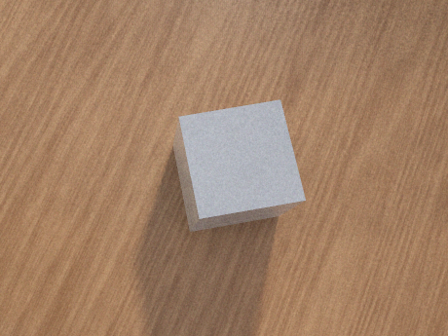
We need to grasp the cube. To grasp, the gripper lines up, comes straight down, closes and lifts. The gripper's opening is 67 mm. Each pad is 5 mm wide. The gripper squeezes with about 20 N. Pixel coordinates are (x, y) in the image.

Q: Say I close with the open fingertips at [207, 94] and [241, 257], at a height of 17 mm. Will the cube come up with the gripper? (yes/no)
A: yes
